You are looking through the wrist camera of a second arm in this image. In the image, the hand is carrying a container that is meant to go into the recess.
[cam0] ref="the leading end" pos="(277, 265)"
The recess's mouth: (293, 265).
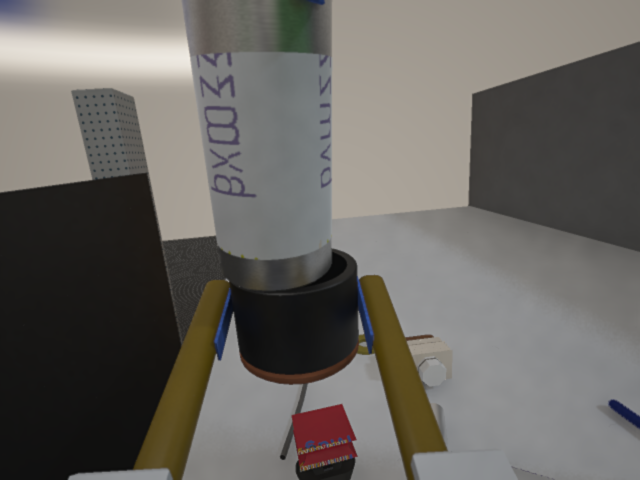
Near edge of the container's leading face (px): (278, 291)
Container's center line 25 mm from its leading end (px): (273, 205)
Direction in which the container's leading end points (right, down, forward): [0.01, 0.91, 0.41]
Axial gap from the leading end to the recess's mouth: 3 mm
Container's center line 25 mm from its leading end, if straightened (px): (271, 203)
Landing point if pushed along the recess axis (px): (278, 271)

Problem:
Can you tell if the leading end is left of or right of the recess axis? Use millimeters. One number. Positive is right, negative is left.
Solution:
-6

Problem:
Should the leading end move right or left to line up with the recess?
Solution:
Right

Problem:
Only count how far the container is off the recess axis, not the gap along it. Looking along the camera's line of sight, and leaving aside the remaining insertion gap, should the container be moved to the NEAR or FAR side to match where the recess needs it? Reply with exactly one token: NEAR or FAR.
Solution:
FAR

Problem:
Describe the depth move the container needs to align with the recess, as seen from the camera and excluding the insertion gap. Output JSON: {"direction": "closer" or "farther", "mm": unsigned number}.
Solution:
{"direction": "farther", "mm": 5}

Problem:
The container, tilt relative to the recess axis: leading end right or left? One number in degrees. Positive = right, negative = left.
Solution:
-1

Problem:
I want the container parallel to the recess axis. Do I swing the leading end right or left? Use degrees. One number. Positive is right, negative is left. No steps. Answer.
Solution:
1

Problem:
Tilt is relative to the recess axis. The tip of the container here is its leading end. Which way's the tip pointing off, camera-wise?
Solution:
Away from the camera.

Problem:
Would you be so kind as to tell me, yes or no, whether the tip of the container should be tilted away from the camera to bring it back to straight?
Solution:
No
